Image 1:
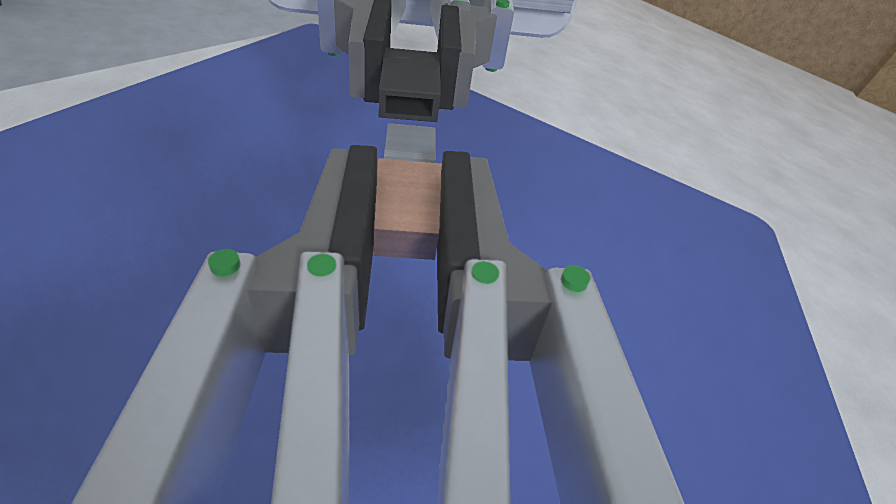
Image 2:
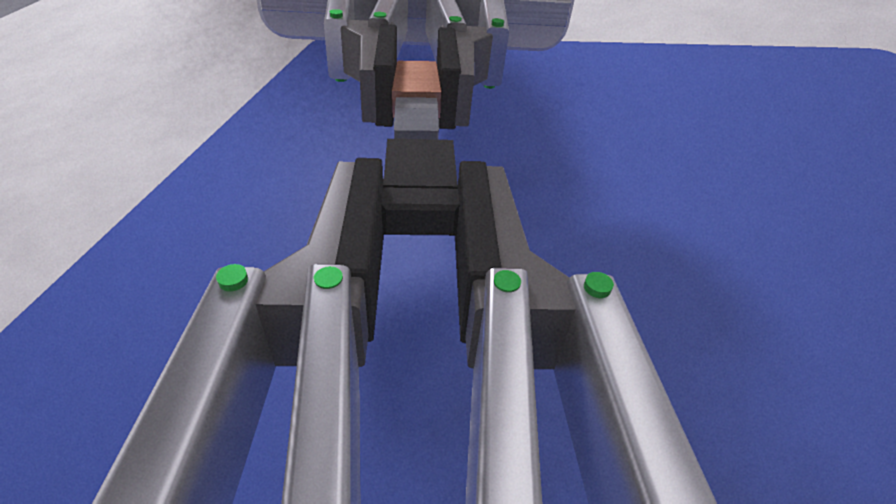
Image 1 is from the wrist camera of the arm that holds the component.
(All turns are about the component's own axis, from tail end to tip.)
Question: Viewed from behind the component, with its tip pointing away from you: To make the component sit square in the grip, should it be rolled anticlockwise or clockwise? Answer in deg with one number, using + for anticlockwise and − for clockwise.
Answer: 2

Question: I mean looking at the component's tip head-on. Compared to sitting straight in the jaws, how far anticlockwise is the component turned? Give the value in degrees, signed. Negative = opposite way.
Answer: 2
